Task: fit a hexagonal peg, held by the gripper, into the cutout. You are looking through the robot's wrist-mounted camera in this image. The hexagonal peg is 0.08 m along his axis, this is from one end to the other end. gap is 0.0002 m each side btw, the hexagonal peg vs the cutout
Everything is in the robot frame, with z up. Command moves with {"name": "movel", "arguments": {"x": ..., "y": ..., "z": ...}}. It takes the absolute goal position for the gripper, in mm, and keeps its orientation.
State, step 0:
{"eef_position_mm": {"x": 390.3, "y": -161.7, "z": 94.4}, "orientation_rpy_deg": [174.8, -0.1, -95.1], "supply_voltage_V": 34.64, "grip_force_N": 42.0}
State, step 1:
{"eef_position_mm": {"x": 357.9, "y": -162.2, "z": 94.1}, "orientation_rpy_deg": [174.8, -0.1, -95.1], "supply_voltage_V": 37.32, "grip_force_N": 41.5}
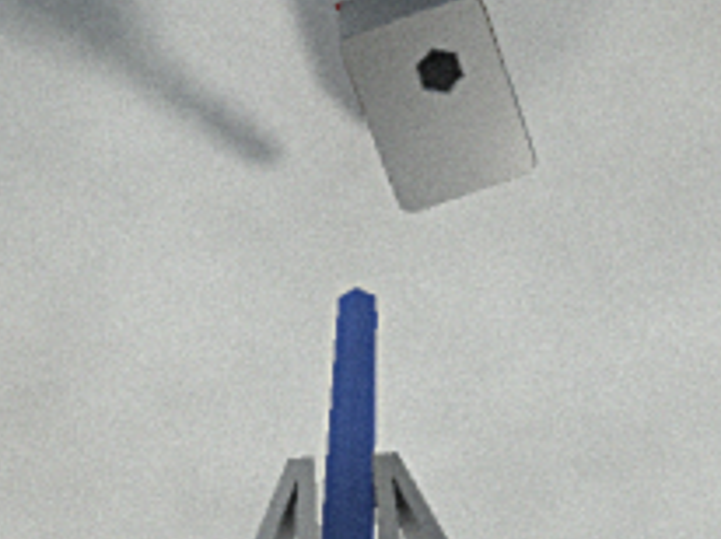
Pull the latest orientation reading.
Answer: [174.8, -0.1, -95.1]
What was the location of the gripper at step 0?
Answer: {"x": 390.3, "y": -161.7, "z": 94.4}
